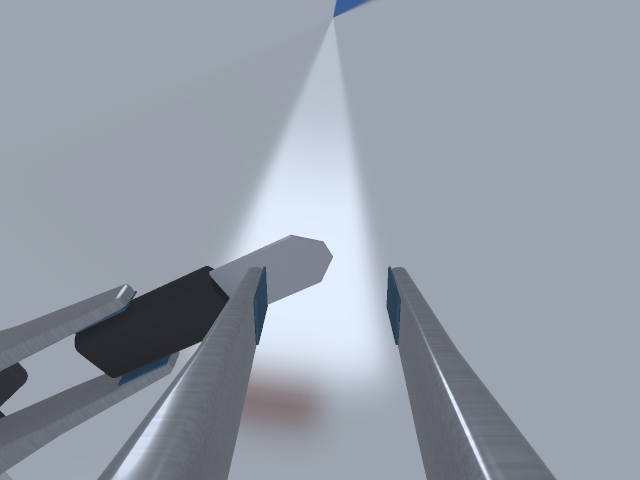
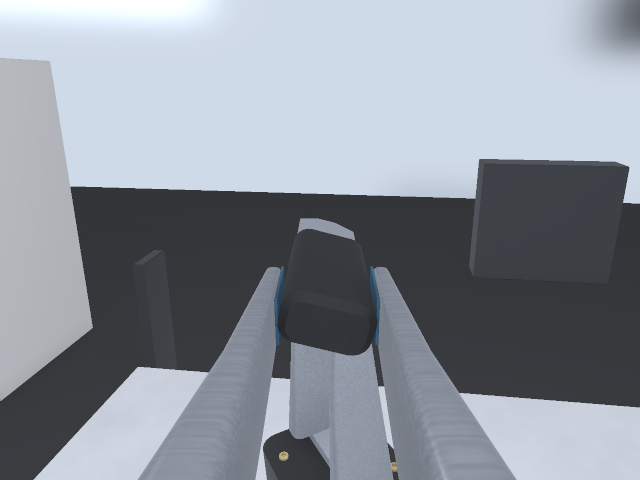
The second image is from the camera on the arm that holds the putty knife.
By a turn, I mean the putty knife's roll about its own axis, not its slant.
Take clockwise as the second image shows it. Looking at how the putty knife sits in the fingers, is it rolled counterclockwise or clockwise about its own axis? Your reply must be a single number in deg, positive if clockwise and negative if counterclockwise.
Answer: 15
